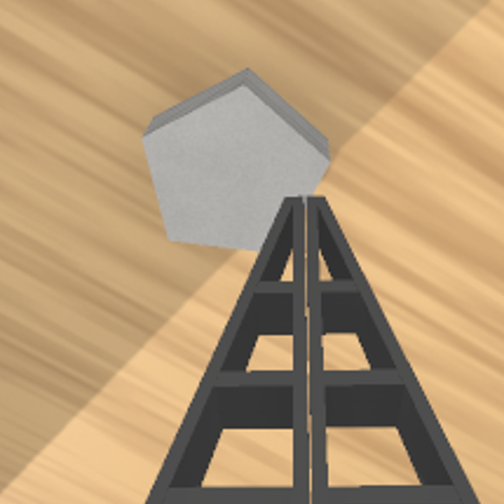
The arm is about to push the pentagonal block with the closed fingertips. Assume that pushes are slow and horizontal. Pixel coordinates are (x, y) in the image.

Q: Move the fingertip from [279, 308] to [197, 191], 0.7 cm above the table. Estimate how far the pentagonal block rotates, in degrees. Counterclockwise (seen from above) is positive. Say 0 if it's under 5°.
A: -23
